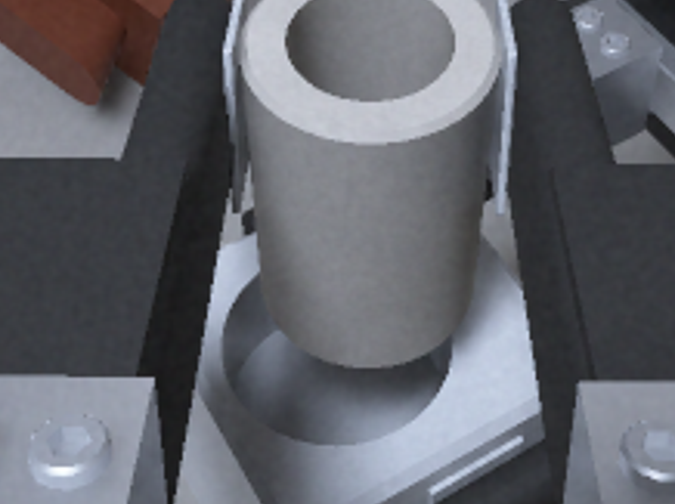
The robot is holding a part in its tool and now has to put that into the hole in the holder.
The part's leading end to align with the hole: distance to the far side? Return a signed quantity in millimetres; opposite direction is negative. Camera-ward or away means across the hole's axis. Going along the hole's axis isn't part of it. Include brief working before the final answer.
Tip at (367, 274), hole at (337, 339)
Gap along the axis ≈ 11.7 mm
Pushed straight in, it lands at (367, 319)
Its miss has a component of 19.9 px to the far side
Scale that way ≈ 5.71 px/mm
Offset = 19.9 / 5.71 = 3.5 mm
Answer: -3.5
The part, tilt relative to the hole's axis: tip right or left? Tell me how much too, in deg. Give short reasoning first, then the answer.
Tip at (367, 274)
30 mm back along its center line: (369, 138)
If it were straight, that would be at (369, 138)
The difference has a component of 0.0 px left
At about 7.88 px/mm, that's 0.0 / 7.88 = 0.0 mm
Its rear end leans asin(0.0 / 30) = 0° that way
Answer: 0°
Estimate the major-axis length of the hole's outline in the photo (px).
231 px
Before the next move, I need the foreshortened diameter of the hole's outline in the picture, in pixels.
199 px
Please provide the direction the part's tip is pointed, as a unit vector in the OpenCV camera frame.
[-0.01, 0.68, 0.73]
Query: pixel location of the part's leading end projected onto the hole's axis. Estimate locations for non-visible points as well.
(336, 295)
